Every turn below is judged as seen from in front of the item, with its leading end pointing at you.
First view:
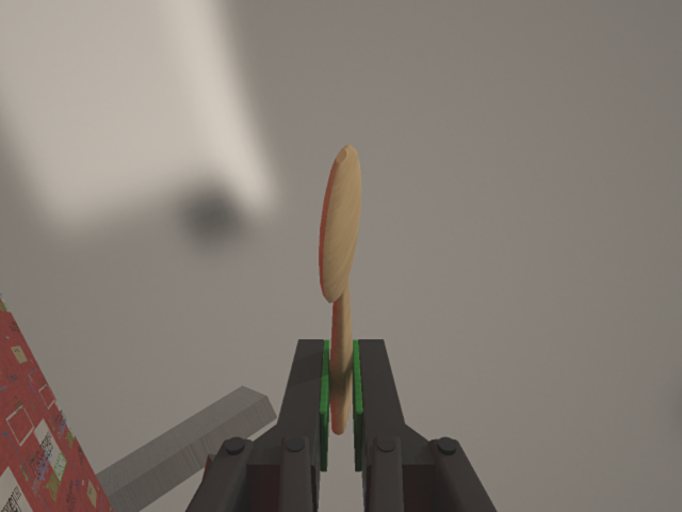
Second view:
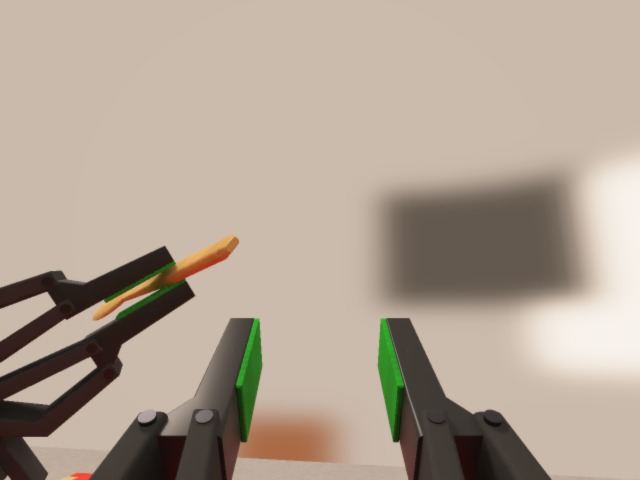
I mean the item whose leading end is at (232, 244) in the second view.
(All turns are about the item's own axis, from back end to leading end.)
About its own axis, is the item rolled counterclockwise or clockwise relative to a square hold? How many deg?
Counterclockwise, 15°

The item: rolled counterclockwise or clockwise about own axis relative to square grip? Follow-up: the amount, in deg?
Counterclockwise, 15°
